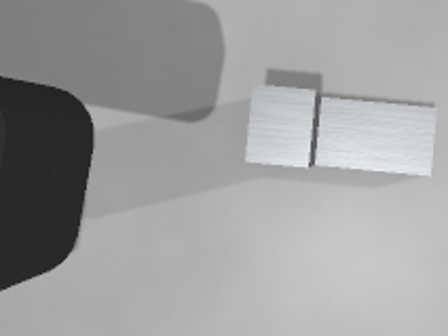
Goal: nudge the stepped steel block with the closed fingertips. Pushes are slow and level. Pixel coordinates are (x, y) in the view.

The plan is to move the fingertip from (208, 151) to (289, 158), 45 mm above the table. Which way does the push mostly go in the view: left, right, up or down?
right

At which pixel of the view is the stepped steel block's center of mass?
(320, 131)

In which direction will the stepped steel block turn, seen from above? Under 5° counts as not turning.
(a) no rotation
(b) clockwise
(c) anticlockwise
c
